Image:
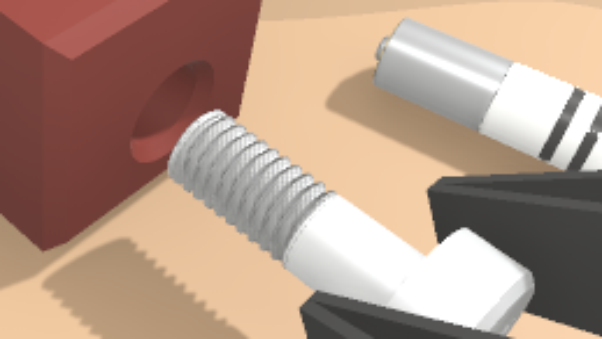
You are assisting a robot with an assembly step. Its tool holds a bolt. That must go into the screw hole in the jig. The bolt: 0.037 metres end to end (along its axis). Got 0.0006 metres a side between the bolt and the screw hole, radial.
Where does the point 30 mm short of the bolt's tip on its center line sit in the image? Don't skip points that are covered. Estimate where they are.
[417, 310]
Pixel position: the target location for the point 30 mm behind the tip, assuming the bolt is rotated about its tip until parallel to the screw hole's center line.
[419, 308]
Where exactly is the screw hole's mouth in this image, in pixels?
[173, 112]
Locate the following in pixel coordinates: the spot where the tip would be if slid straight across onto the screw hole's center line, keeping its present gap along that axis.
[206, 136]
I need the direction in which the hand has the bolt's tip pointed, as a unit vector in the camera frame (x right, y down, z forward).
[-0.68, -0.54, 0.50]
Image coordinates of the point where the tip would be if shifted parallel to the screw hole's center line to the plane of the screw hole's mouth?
[162, 120]
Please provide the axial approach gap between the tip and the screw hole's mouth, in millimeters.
5 mm
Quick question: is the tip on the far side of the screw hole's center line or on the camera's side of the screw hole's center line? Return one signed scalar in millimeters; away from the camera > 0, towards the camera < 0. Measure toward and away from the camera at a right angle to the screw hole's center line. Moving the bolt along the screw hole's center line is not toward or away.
-1
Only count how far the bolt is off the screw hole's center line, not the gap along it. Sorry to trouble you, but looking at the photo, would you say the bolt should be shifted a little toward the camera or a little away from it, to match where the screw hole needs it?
away
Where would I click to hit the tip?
[195, 144]
